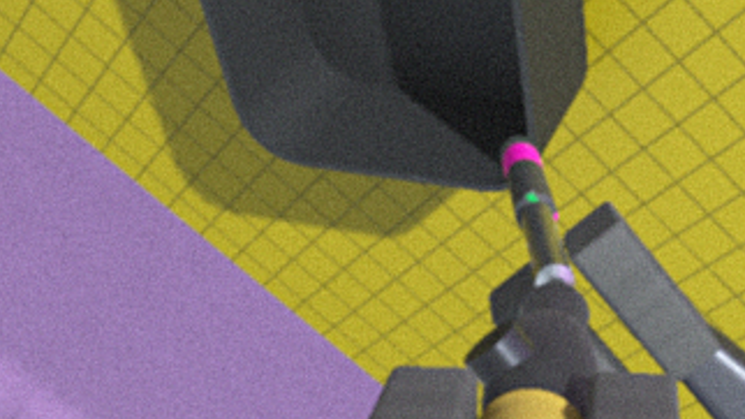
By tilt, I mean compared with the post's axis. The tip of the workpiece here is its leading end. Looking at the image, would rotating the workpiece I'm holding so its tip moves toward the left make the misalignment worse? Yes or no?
No

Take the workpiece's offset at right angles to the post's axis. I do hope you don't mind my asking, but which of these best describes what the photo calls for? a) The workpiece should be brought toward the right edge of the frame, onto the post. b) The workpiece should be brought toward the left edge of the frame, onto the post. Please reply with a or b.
a

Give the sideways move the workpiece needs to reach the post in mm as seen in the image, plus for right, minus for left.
+1.2 mm

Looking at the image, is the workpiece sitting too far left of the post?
Yes

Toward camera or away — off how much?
2.6 mm away from the camera.
